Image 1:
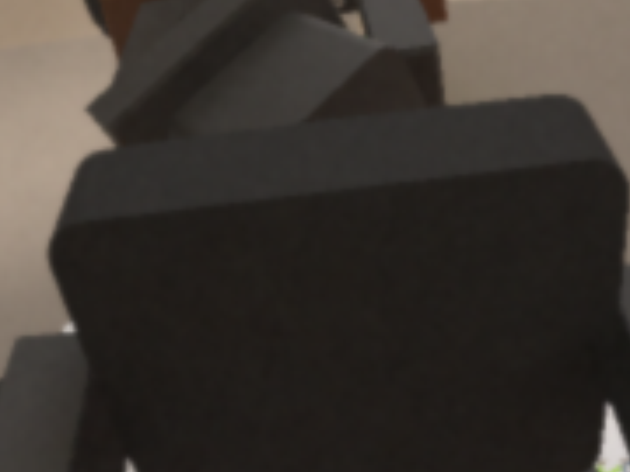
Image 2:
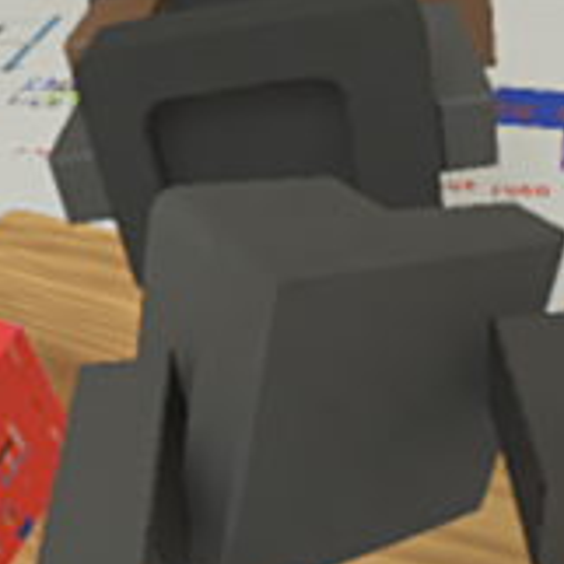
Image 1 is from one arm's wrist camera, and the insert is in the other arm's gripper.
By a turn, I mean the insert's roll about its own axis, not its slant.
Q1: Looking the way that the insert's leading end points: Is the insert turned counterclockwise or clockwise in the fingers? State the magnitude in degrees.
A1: Clockwise, 20°
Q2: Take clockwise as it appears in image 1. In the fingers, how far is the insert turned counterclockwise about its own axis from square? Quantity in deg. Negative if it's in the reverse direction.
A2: 20
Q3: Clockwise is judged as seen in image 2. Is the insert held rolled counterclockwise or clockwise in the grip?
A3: Clockwise
